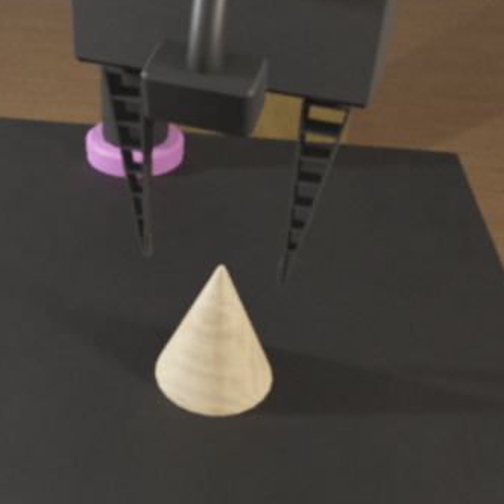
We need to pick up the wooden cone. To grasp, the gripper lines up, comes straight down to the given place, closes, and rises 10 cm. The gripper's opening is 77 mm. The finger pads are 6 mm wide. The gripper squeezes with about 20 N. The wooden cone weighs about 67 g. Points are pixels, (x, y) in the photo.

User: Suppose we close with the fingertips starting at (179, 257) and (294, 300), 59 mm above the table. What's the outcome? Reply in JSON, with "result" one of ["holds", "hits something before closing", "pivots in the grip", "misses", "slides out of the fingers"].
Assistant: {"result": "misses"}
